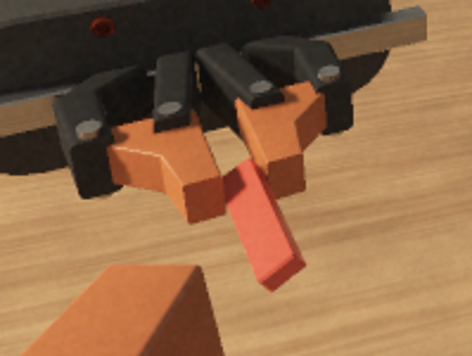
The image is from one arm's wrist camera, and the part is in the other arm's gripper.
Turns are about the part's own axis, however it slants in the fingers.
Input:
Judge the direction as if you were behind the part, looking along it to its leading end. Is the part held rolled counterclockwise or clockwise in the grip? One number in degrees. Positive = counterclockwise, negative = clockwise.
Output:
-29

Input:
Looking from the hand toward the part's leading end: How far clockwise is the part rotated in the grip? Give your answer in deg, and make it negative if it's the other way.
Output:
+29
